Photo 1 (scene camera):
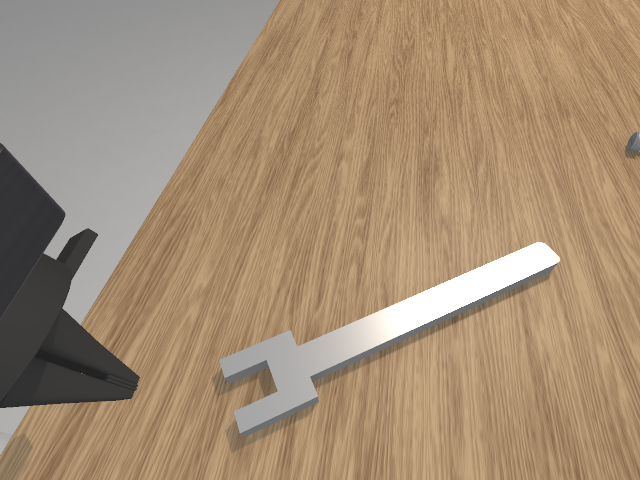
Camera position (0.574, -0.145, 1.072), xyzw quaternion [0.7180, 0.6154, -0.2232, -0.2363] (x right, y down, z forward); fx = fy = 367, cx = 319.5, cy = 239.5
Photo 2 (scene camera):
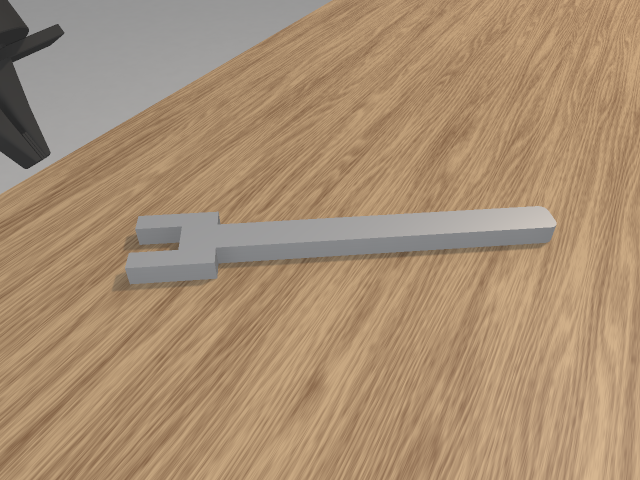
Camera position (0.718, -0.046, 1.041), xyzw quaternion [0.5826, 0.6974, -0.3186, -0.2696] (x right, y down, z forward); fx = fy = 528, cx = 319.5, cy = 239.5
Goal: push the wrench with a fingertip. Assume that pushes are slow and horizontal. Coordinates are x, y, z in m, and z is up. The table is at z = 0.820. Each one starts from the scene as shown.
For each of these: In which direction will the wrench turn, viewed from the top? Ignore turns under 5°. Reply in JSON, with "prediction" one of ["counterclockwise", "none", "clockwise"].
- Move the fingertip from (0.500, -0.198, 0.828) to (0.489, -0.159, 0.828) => {"prediction": "none"}
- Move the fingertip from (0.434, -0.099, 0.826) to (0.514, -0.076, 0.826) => {"prediction": "counterclockwise"}
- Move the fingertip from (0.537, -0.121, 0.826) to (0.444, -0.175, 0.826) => {"prediction": "clockwise"}
